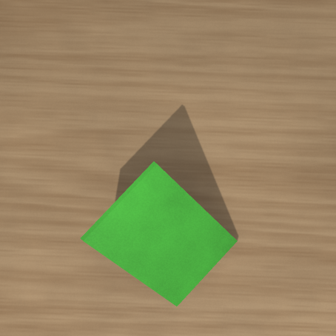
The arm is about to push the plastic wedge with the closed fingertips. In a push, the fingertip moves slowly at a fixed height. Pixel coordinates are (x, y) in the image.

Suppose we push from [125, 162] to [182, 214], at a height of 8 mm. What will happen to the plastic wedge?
It slides, and turns clockwise by about 30° (seen from above).
